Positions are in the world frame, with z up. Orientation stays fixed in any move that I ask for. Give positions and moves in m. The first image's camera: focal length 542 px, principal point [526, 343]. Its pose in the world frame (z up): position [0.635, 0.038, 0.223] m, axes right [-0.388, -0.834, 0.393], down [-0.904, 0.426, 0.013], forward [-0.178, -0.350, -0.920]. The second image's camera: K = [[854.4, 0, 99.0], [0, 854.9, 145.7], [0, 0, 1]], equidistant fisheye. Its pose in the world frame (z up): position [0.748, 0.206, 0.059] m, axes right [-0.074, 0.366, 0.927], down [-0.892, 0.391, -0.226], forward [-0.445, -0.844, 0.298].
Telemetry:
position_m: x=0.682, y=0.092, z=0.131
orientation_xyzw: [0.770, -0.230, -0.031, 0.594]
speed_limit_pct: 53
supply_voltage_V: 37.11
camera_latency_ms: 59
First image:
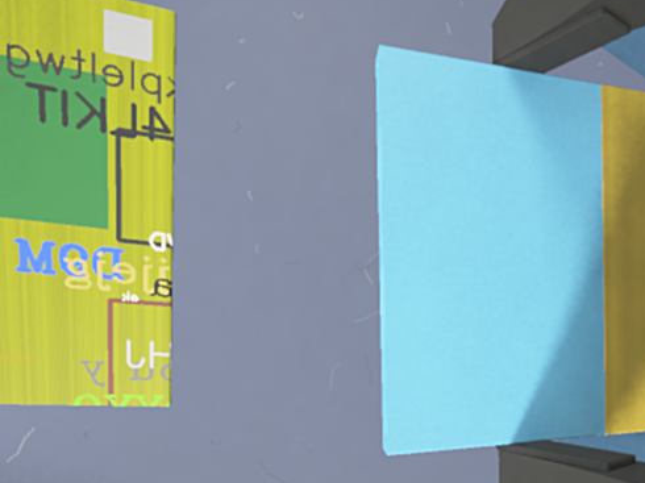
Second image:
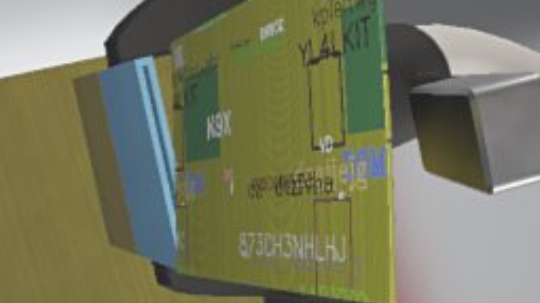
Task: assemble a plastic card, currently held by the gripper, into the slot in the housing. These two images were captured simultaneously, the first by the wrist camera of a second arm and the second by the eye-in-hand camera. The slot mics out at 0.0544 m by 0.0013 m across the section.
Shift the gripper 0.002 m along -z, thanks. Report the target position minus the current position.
x=0.000, y=0.000, z=-0.002
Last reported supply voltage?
37.11 V
